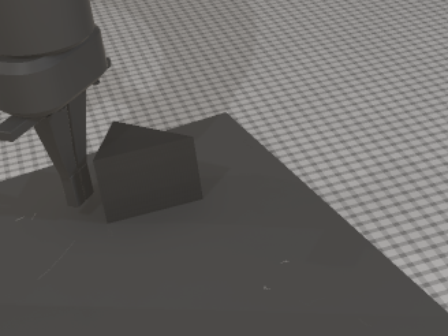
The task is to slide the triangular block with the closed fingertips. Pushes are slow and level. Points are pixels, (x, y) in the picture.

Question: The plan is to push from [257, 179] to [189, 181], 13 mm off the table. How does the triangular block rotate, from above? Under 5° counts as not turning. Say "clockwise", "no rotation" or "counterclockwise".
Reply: no rotation

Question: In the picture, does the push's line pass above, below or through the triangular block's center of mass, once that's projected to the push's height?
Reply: Through it

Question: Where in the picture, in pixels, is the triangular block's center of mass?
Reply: [139, 170]

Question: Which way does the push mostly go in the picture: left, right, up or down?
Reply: left
